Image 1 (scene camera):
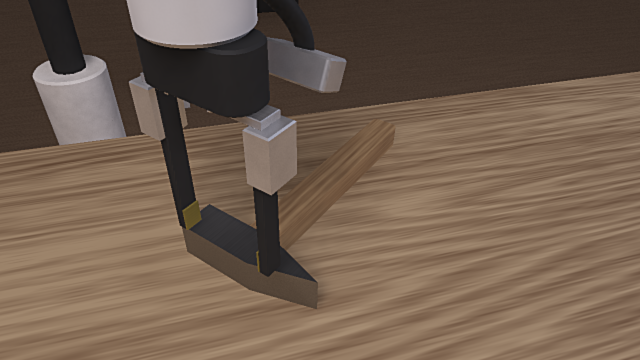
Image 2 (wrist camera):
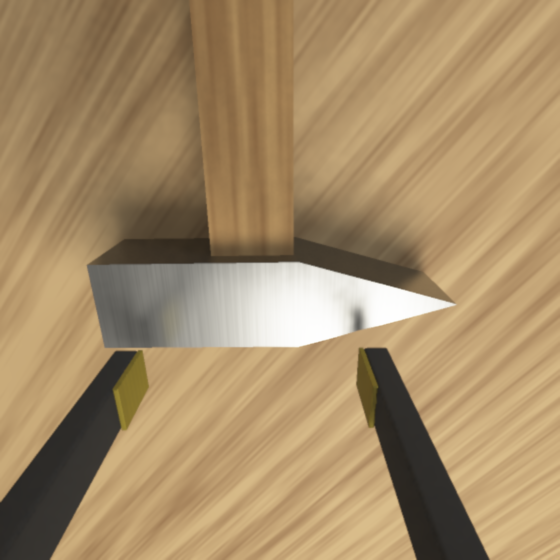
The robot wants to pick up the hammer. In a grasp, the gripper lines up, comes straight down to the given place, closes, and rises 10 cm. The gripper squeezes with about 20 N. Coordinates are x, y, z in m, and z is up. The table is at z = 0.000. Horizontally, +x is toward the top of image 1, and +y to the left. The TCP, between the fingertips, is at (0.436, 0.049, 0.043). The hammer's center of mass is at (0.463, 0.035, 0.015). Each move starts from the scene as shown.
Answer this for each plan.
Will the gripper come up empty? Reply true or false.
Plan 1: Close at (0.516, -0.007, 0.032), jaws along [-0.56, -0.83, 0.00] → true
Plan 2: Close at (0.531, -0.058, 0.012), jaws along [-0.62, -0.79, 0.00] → true
